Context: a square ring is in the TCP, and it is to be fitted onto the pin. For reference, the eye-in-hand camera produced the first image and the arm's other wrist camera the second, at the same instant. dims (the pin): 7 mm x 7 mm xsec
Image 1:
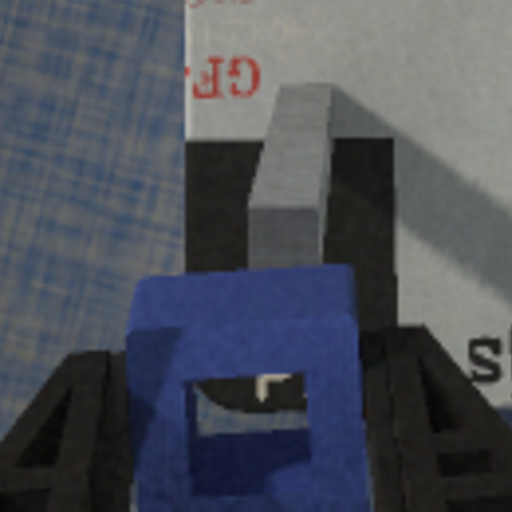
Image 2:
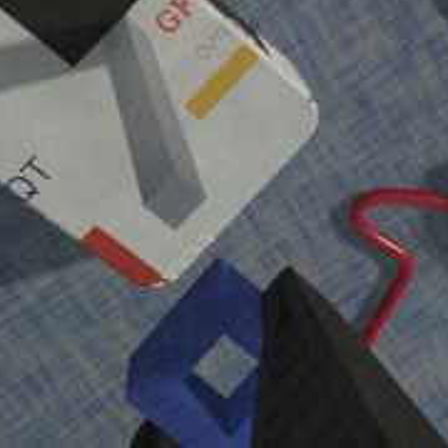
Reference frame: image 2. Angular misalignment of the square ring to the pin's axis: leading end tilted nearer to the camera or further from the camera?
Further

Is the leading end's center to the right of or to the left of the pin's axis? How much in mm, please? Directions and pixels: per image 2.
0.4 mm right

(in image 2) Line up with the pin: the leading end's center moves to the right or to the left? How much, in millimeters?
0.4 mm left

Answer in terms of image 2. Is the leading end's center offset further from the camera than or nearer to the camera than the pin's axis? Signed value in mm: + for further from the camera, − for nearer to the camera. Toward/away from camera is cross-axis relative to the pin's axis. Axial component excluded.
-0.6

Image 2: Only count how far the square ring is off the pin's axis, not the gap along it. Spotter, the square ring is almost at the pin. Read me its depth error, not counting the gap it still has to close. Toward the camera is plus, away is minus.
+0.6 mm

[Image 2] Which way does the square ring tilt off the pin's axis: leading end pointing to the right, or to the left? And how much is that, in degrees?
7 deg right

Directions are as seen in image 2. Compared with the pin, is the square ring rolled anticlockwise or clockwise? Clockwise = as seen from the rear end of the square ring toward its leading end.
Anticlockwise

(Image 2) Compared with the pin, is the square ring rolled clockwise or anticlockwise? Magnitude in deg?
3 deg anticlockwise
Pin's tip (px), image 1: (282, 244)
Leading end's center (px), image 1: (252, 375)
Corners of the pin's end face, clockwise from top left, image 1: (247, 207), (317, 206), (319, 282), (247, 283)
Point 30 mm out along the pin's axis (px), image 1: (264, 347)
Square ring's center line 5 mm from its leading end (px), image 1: (249, 412)
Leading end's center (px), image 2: (224, 348)
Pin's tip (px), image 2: (175, 201)
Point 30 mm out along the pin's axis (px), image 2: (213, 325)
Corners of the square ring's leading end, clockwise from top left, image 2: (218, 253), (321, 338), (229, 443), (125, 359)
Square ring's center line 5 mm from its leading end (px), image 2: (225, 371)
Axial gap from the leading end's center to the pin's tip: 35.6 mm
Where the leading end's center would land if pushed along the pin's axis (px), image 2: (176, 197)
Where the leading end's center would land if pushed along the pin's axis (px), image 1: (276, 248)
